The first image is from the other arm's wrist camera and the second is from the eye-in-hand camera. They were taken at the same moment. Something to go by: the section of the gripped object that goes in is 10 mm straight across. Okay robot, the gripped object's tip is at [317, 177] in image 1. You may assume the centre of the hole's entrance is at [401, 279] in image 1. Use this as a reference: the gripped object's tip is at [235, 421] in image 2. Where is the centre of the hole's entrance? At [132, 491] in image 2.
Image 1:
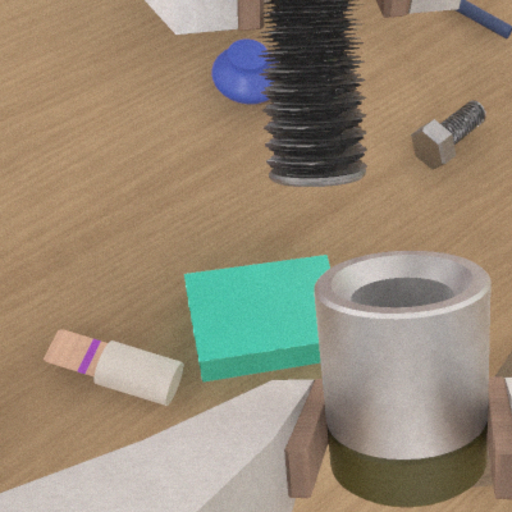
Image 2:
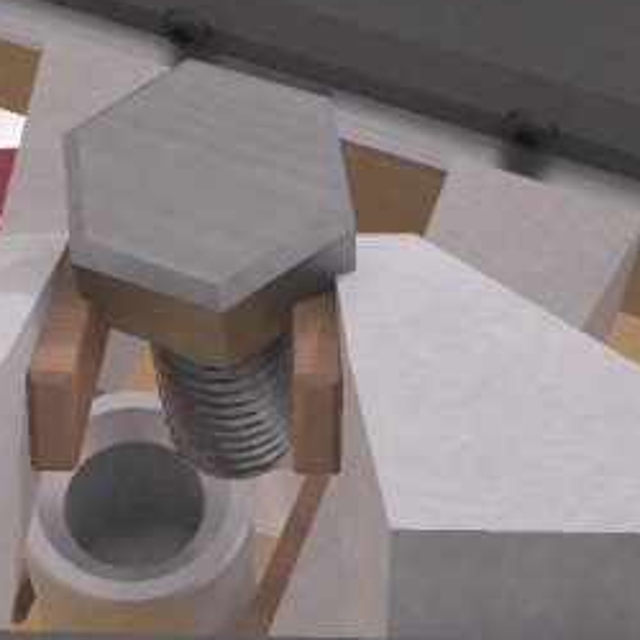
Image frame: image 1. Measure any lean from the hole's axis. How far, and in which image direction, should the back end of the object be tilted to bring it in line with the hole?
2° to the left
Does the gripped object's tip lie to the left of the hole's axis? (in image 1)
Yes
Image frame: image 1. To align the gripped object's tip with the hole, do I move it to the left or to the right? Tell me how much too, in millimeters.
Right, 8.0 mm
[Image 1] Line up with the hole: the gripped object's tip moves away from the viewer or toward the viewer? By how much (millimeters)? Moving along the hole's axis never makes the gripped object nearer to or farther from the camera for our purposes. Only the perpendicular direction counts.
Away, 1.8 mm
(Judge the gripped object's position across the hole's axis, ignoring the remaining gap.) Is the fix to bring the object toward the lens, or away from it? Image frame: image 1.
Away from the lens, 1.8 mm.
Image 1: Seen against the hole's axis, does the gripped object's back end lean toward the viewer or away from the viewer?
Away
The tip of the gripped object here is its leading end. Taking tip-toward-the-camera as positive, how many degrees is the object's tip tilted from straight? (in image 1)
3 degrees
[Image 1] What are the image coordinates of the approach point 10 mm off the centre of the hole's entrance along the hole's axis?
[398, 186]
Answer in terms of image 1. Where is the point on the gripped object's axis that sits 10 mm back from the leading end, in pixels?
[312, 67]
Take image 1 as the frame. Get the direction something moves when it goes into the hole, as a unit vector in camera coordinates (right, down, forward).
[0.06, 0.87, 0.48]
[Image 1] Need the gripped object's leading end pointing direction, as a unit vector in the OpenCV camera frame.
[0.03, 0.90, 0.44]
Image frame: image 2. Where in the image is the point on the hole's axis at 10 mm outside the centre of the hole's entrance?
[123, 427]
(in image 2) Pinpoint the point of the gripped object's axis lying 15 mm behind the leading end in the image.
[220, 308]
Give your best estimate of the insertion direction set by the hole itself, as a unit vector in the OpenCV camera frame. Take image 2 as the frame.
[0.06, 0.58, 0.81]
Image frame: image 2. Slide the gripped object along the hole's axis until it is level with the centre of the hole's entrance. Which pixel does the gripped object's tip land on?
[237, 499]
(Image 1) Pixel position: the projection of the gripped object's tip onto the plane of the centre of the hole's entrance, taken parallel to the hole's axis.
[327, 290]
